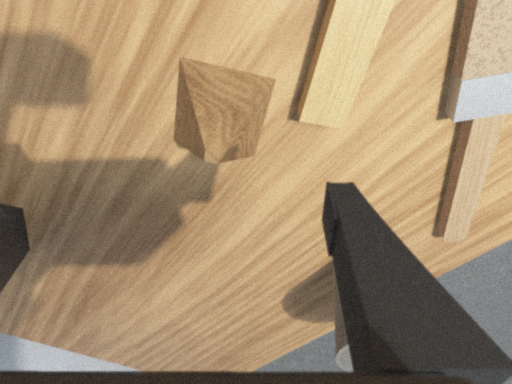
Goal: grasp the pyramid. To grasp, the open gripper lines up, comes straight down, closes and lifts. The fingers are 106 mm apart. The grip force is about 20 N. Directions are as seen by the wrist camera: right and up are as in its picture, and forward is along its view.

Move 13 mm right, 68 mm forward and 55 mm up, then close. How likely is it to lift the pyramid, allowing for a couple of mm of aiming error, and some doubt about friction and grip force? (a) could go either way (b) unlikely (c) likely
b

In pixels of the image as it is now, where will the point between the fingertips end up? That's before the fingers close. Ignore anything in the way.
(220, 96)

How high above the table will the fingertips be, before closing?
27 mm

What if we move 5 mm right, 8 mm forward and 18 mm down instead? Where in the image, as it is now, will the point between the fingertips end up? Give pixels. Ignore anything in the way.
(178, 255)

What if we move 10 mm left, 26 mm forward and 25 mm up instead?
(154, 139)

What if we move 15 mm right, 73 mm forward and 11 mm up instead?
(226, 178)

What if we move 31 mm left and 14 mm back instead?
(32, 206)

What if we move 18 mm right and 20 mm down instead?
(213, 265)

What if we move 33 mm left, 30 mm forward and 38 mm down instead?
(102, 292)

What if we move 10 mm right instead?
(191, 204)

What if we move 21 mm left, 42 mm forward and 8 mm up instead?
(139, 182)
